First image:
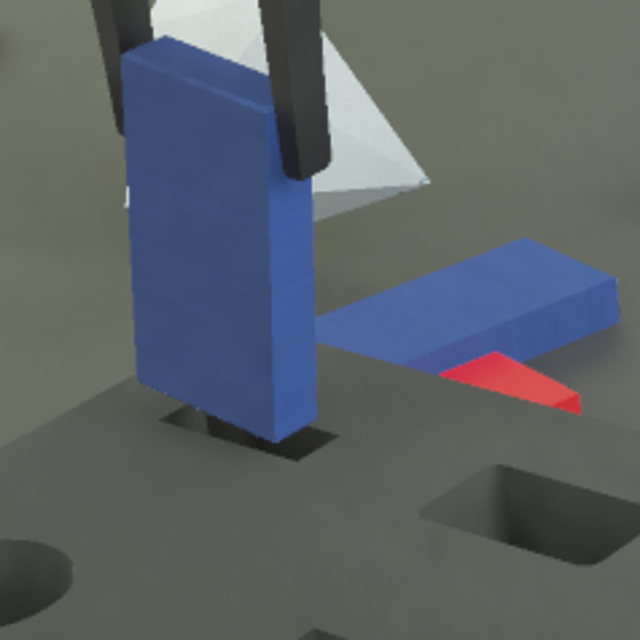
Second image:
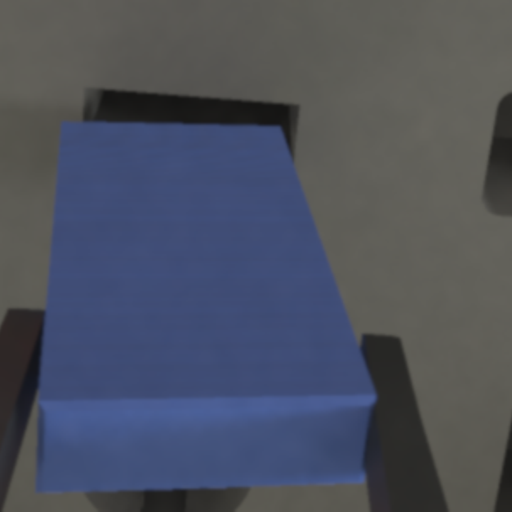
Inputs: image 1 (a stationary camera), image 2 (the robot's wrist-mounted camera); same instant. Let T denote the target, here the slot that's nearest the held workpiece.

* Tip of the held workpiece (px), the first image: [226, 403]
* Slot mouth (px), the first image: [248, 428]
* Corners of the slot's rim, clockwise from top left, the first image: [158, 420], [202, 395], [340, 435], [297, 462]
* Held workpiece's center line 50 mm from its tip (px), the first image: [217, 141]
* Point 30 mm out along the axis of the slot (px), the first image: [225, 269]
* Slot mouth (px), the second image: [189, 129]
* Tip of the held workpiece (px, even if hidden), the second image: [170, 154]
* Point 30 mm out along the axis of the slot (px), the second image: [175, 229]
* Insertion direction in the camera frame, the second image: [-0.01, -0.32, 0.95]
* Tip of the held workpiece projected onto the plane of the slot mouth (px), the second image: [172, 139]
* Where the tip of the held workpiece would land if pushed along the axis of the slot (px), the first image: [230, 429]
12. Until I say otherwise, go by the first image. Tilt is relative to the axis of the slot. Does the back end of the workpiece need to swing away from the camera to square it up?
Yes
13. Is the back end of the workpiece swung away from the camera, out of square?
No
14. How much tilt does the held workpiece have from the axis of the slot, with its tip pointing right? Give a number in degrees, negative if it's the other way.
-6
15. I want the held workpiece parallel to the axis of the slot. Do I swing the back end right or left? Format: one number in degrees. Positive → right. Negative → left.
-6
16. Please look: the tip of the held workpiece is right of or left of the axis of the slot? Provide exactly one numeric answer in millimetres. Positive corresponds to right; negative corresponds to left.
-3.1
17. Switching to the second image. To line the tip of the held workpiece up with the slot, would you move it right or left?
Right
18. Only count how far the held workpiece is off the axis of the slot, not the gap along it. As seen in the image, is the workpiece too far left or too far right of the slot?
Too far left
